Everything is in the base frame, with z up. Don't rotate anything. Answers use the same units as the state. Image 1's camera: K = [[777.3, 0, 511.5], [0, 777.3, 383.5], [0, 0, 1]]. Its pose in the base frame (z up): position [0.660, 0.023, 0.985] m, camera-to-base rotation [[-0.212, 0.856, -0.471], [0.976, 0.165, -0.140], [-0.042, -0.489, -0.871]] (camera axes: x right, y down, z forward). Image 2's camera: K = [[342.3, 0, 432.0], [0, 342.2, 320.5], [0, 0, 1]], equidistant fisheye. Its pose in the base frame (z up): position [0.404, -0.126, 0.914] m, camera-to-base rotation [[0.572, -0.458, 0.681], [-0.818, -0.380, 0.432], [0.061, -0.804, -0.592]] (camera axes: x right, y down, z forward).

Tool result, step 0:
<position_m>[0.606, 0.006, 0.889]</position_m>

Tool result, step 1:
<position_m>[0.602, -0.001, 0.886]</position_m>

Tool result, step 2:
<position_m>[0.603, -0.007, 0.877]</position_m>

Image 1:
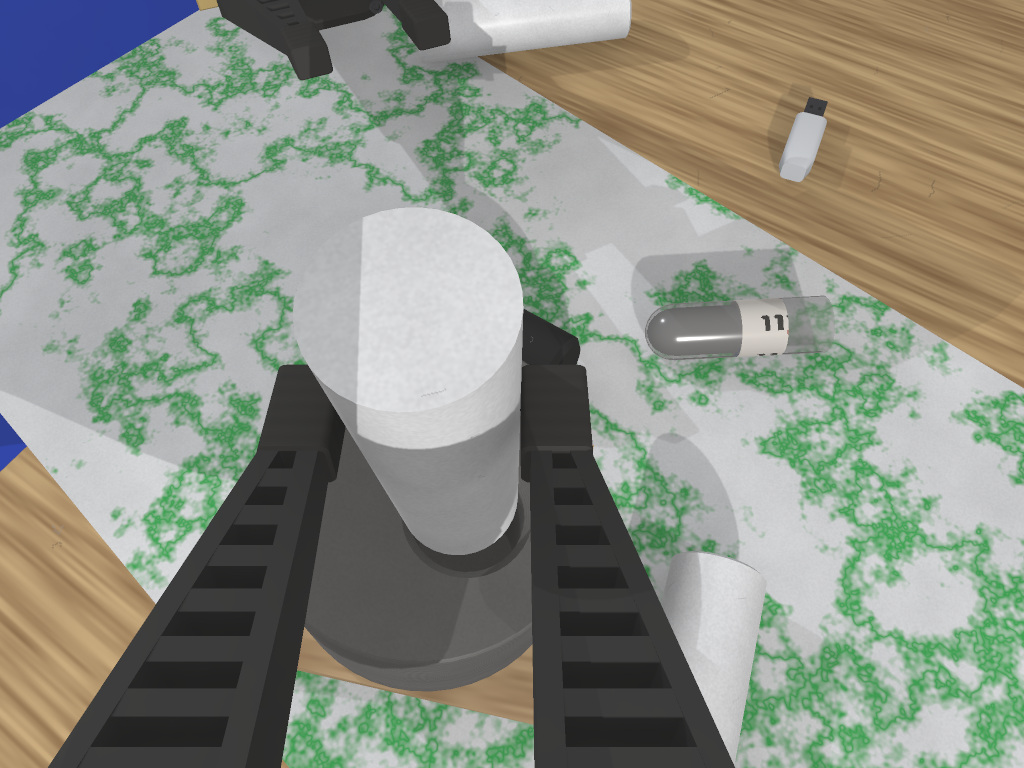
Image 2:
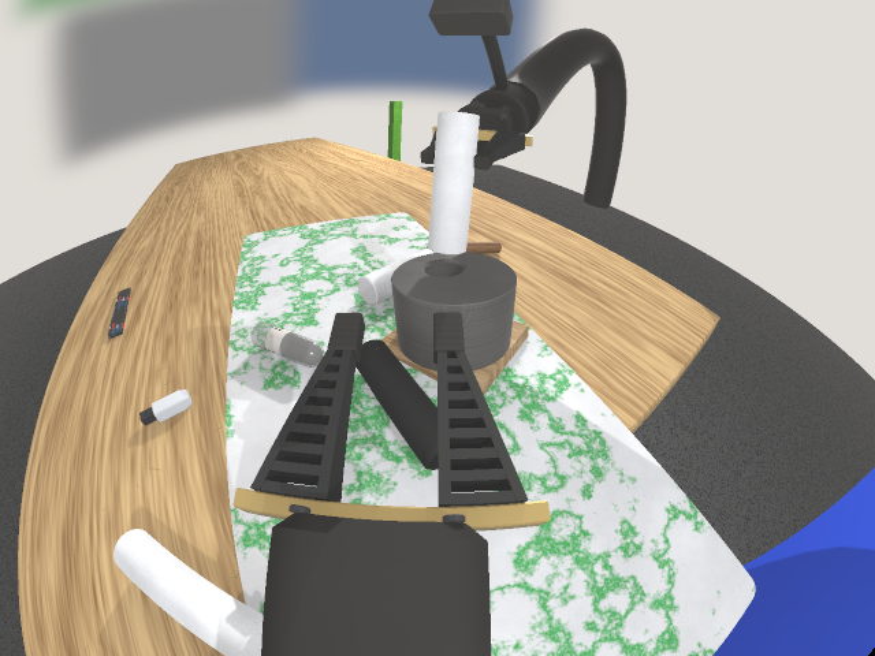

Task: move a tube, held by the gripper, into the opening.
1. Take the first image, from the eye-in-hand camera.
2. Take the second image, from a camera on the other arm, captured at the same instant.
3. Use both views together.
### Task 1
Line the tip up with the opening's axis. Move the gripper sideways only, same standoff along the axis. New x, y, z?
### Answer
[0.602, -0.005, 0.877]
